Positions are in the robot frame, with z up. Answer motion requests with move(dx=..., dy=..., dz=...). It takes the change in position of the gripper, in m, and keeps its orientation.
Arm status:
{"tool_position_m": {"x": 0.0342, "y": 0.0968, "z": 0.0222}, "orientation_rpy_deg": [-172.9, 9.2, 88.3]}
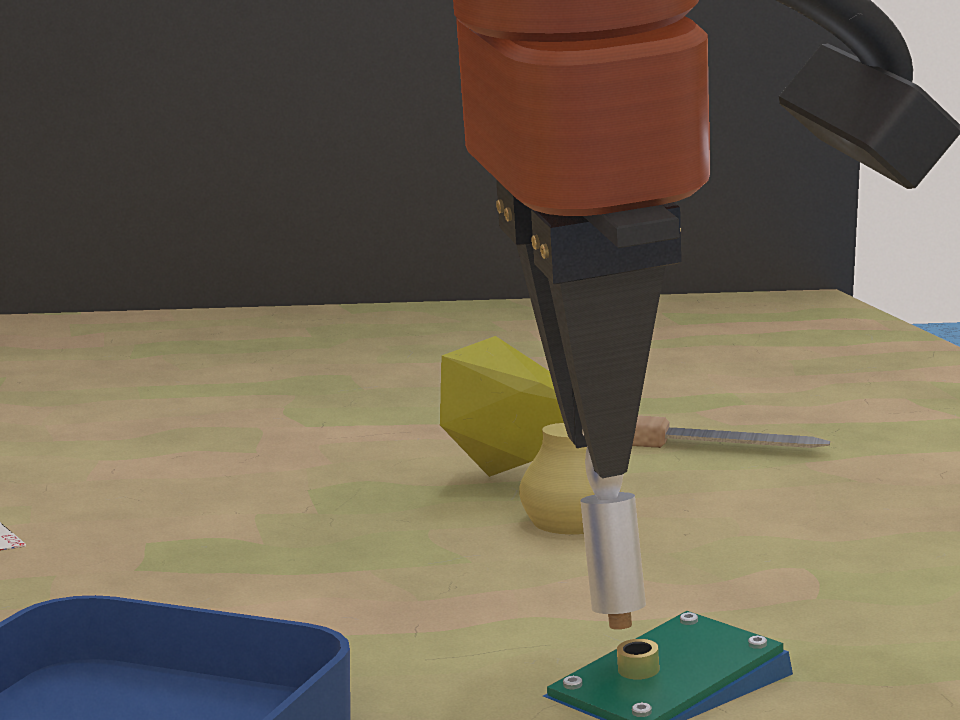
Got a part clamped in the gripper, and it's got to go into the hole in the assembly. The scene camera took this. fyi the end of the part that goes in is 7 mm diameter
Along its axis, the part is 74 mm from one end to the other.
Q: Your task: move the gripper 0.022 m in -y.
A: move(dx=0.0000, dy=-0.0220, dz=0.0000)

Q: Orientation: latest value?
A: [-172.9, 9.2, 88.3]
